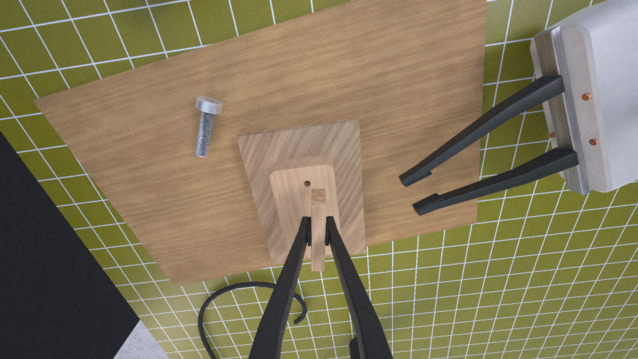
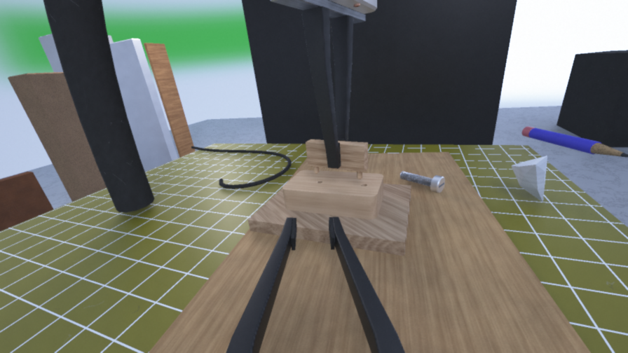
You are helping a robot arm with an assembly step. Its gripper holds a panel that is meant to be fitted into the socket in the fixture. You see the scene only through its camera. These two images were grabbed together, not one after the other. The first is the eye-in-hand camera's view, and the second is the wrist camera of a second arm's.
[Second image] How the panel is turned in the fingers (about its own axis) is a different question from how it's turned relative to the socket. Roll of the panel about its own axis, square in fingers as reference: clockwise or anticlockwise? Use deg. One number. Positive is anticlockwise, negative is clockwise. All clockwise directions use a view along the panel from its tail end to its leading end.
-1
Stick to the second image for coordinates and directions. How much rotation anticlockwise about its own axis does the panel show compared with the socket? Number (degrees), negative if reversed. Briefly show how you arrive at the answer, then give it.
Across its leading end, its midline runs from [314, 172] to [362, 178]
Matched to the socket, that would run from [313, 173] to [363, 176]
So it's rolled about 8° clockwise
Answer: -8
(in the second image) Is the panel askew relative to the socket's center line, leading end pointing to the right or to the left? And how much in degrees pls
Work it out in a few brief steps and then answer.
Leading end at [337, 175]
10 mm back along its center line: [336, 165]
If it were straight, that would be at [336, 165]
The difference has a component of 0.1 px to the right
At about 1.07 px/mm, that's 0.1 / 1.07 = 0.1 mm
Its tail end leans asin(0.1 / 10) = 1° that way, so its leading end points to the left
Answer: left, 1°
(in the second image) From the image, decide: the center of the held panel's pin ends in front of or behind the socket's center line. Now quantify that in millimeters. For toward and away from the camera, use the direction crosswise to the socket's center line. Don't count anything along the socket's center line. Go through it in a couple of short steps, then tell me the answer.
The second image: leading end at [337, 175], socket at [341, 183]
The first image: leading end at [317, 215], socket at [311, 206]
Let g be the gap along the axis, d the offset away from the second image's camera, and s the offset to the right in the second image
s ≈ -3.3 mm
In the second image it looks 8.0 mm out along the axis: 0.91 g + 0.41 d = 8.0
In the first image it looks 5.6 mm across the axis (right is positive): -0.89 d - 0.45 s = 5.6
Solving: g = 10.9 mm, d = -4.6 mm
Answer: in front, 4.6 mm
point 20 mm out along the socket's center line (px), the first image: [310, 220]
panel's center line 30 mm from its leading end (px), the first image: [318, 238]
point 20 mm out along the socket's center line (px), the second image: [340, 164]
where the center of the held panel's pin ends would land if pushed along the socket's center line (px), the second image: [337, 185]
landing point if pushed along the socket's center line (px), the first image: [317, 207]
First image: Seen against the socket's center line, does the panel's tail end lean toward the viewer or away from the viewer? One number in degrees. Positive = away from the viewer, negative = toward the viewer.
-1
